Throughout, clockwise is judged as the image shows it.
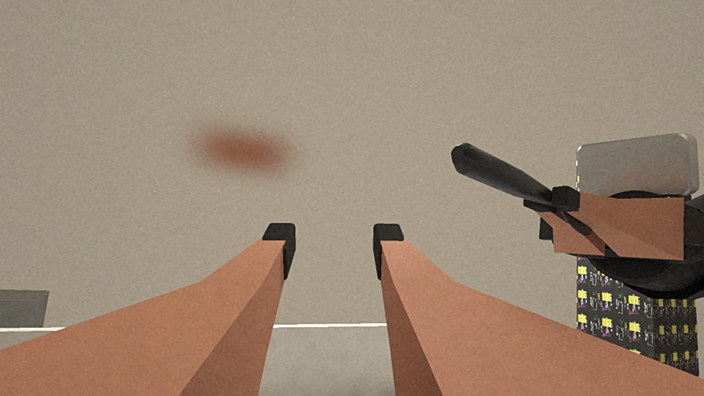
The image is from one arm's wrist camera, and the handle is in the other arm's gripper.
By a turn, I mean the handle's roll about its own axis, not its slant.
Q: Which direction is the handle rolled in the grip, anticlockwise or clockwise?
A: anticlockwise
